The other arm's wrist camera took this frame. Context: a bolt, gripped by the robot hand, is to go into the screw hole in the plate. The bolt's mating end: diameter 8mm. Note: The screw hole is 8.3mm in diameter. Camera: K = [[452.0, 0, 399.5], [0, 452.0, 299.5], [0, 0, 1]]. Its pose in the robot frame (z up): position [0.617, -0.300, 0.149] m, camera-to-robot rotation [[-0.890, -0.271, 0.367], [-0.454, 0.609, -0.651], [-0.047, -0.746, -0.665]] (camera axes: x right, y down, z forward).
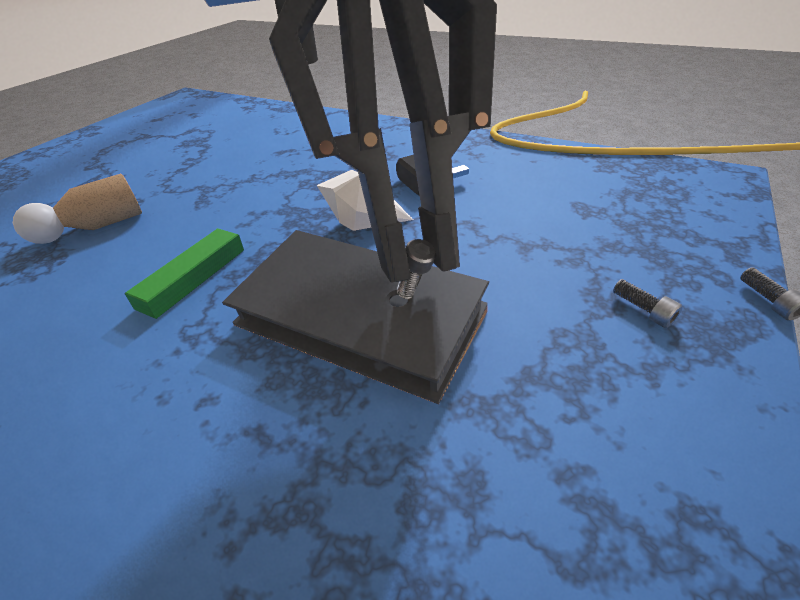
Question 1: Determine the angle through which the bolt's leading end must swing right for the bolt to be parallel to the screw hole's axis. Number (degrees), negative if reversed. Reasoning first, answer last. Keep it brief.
Leading end at (405, 291)
20 mm back along its center line: (416, 262)
If it were straight, that would be at (401, 257)
The difference has a component of 14.5 px right
At about 2.47 px/mm, that's 14.5 / 2.47 = 5.9 mm
Its tail end leans asin(5.9 / 20) = 17° that way, so its leading end points left
So: 17
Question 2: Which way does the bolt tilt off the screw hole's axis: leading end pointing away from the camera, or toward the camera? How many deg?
away, 9°
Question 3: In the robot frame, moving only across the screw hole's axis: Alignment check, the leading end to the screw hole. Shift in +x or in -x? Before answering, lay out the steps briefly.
Move right ≈ -3.4 mm, along [-0.86, -0.52, 0.04]
Move away from the camera ≈ -2.1 mm, along [0.52, -0.85, 0.07]
x: -3.4 × -0.86 + -2.1 × 0.52 = 1.8 mm
So: +x
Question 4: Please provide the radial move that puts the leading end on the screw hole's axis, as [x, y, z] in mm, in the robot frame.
[1.8, 3.5, -0.3]
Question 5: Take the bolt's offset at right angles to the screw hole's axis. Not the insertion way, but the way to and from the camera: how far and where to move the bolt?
2.1 mm closer to the camera
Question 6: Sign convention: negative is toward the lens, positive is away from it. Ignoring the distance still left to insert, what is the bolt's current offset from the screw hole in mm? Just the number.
2.1
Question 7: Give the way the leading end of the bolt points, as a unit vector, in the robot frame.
[0.33, -0.05, -0.94]
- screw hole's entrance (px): (398, 298)
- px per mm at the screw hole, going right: 2.3
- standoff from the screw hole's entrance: 1.3 mm
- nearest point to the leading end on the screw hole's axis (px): (397, 296)
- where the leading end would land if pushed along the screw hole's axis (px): (405, 294)
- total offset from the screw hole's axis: 3.9 mm
